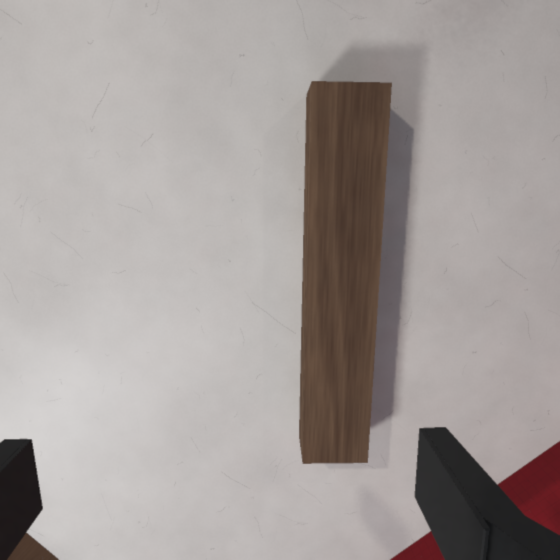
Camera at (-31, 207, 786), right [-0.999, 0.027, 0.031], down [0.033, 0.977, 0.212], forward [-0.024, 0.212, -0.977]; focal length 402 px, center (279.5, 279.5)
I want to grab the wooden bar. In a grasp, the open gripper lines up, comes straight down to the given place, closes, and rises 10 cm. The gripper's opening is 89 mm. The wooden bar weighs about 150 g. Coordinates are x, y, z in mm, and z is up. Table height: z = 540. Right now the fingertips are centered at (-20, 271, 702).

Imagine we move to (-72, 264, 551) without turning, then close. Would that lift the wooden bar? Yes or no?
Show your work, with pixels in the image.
Open fingertips: (265, 287) and (412, 285)
Their height above the table: 11 mm
Way in: clear.
The fingers overlap it by 18 mm from their tips.
Width at the pads: 40 mm
Once gripped, the pads press on it head-on.
Weight: about 150 g
Center of mass: (338, 286), 1 mm horizontally from the middle of where it's gripped
The pads can hold that.
Answer: Yes
